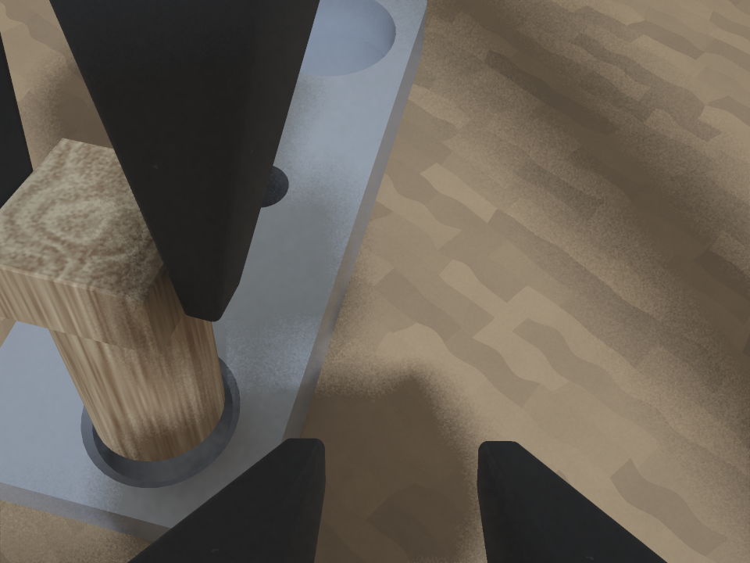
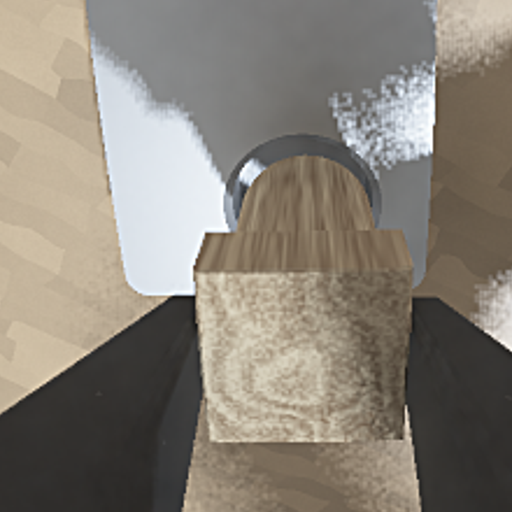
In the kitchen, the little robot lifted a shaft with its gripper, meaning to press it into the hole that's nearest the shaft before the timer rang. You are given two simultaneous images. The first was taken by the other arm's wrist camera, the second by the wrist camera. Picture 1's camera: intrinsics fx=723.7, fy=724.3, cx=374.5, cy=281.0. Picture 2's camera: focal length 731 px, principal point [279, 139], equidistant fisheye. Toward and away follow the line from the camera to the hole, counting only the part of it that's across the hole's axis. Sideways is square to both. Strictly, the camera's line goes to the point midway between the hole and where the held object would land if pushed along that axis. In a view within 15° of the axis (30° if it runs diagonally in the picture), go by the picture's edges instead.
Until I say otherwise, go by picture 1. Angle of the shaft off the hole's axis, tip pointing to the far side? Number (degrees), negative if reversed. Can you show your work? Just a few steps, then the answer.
If it were straight, the shaft would be seen about 27° from end-on
It's seen about 33° from end-on
Its rear end leans 33 - 27 = 6° to the far side, so its tip points to the near side
So: -6

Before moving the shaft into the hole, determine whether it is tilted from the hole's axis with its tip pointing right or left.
left

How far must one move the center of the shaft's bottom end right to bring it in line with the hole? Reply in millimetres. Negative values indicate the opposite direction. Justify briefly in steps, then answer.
Tip at [161, 407], hole at [161, 410]
Gap along the axis ≈ 2.9 mm
Pushed straight in, it lands at [164, 412]
Its miss has a component of 1.4 px right
Scale that way ≈ 4.46 px/mm
Offset = 1.4 / 4.46 = 0.3 mm
So: -0.3
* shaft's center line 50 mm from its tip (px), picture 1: [115, 263]
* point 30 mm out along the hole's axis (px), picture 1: [128, 351]
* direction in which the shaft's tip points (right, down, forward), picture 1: [-0.06, 0.65, 0.75]
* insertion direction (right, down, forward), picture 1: [-0.02, 0.54, 0.84]
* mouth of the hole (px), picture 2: [302, 207]
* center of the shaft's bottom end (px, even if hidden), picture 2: [306, 214]
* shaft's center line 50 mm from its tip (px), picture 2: [304, 320]
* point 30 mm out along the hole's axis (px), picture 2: [301, 279]
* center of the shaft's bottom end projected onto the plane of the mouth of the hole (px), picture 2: [306, 208]
